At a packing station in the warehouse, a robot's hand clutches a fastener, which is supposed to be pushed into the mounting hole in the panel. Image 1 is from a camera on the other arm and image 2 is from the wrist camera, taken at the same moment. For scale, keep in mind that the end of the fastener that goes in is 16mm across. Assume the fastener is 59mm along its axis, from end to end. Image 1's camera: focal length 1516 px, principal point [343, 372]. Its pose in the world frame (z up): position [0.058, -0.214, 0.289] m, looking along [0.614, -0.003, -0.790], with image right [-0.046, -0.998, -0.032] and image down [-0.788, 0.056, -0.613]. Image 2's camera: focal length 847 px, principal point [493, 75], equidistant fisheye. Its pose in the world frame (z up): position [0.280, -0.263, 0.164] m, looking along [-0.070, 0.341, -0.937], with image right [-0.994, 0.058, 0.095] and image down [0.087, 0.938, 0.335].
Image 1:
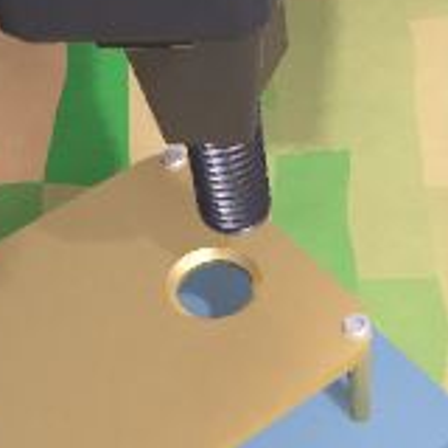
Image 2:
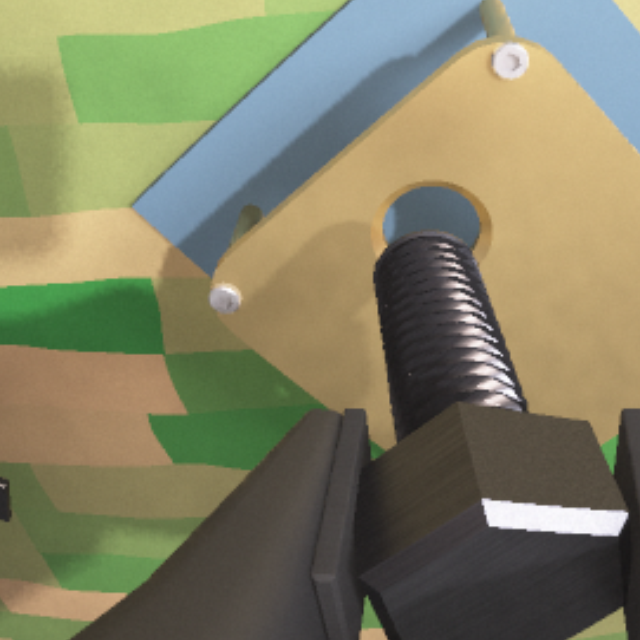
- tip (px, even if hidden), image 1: [235, 207]
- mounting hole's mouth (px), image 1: [214, 283]
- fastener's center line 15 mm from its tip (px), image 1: [227, 161]
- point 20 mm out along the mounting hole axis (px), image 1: [204, 220]
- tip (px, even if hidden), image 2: [425, 273]
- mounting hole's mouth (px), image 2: [431, 234]
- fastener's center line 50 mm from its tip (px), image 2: [490, 532]
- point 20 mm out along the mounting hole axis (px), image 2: [435, 299]
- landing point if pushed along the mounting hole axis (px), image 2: [422, 202]
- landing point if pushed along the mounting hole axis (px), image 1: [243, 278]
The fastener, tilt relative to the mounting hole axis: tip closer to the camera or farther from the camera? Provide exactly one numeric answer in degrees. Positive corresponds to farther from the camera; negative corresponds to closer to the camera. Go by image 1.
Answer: +6
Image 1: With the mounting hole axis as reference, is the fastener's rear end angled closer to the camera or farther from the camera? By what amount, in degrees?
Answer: closer, 6°
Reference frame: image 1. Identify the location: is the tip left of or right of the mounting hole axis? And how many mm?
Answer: right, 6.7 mm
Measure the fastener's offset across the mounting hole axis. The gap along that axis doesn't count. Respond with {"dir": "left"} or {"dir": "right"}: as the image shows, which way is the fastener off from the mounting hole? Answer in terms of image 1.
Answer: {"dir": "right"}
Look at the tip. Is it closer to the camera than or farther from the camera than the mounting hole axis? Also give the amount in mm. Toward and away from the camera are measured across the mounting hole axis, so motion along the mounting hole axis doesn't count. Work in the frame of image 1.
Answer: farther, 0.3 mm
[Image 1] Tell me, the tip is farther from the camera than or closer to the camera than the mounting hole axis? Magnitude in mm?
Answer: farther, 0.3 mm
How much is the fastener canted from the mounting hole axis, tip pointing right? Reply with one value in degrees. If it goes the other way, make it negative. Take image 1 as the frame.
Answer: +1
